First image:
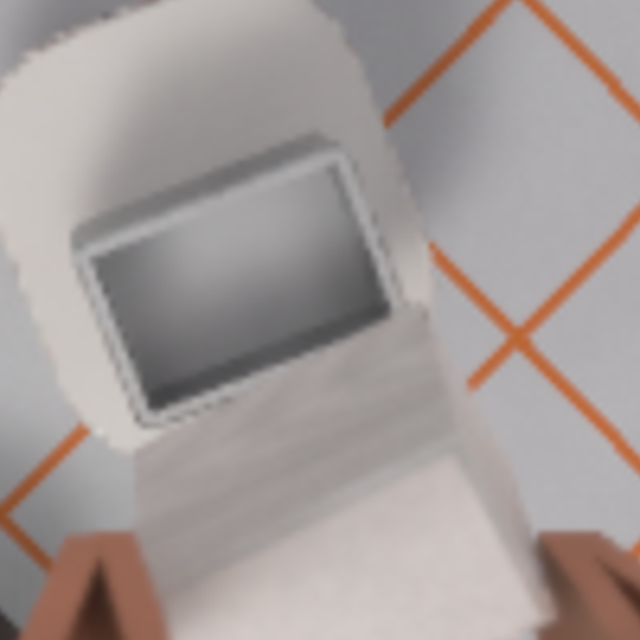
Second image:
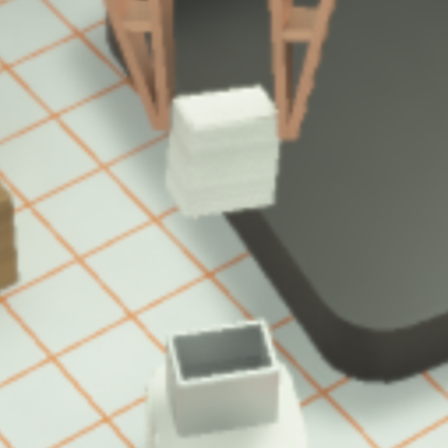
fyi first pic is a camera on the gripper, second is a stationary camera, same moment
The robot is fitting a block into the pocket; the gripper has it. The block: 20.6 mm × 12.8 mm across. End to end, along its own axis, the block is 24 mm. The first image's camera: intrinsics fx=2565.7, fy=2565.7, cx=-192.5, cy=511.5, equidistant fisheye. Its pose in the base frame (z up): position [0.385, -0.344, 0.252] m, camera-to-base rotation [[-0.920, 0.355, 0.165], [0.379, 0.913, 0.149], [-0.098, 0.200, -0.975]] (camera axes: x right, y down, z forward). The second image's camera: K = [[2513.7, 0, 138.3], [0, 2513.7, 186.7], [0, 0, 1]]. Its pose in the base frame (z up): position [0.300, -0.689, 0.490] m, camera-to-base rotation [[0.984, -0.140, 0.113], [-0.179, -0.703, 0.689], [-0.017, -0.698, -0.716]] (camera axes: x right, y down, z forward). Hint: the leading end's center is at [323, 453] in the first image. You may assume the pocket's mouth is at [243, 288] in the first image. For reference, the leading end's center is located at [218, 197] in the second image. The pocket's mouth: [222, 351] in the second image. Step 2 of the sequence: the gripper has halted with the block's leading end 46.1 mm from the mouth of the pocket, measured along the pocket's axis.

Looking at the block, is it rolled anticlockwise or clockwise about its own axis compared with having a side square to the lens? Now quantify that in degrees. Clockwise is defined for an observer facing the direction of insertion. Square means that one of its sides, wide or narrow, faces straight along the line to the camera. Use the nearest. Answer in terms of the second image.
anticlockwise, 24°
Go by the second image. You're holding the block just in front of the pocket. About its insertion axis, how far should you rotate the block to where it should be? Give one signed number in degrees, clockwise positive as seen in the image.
+8°
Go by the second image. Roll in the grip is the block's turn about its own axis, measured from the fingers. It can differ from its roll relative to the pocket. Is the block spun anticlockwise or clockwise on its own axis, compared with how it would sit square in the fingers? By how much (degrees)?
anticlockwise, 32°
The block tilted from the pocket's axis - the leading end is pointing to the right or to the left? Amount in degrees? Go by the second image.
left, 4°
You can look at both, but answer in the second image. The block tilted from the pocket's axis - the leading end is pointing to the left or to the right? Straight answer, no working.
left
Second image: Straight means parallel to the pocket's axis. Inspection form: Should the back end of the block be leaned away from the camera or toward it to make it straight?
The back end should be leaned 11° toward the camera.
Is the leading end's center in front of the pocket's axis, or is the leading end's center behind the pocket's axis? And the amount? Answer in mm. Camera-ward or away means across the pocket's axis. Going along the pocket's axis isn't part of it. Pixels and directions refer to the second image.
behind, 6 mm
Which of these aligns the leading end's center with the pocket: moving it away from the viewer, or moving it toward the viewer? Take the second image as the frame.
toward
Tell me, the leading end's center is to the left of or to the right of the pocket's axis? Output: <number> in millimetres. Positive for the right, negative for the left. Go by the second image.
-1
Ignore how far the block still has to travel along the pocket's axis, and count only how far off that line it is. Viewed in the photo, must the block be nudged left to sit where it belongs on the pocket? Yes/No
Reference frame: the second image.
No
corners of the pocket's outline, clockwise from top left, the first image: [89, 258], [336, 162], [396, 319], [151, 414]
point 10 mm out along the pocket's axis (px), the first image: [252, 303]
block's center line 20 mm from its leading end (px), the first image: [341, 583]
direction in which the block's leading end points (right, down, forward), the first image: [0.13, -0.39, 0.91]
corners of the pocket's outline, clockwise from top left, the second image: [171, 336], [261, 323], [274, 367], [182, 381]
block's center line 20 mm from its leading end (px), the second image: [225, 121]
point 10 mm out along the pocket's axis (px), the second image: [222, 323]
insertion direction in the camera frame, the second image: [0.02, 0.70, 0.72]
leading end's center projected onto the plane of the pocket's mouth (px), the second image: [217, 333]
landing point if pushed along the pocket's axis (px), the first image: [267, 353]
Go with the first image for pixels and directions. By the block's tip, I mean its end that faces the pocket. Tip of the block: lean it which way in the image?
Left
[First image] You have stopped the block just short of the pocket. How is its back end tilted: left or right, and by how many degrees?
Left, 2°
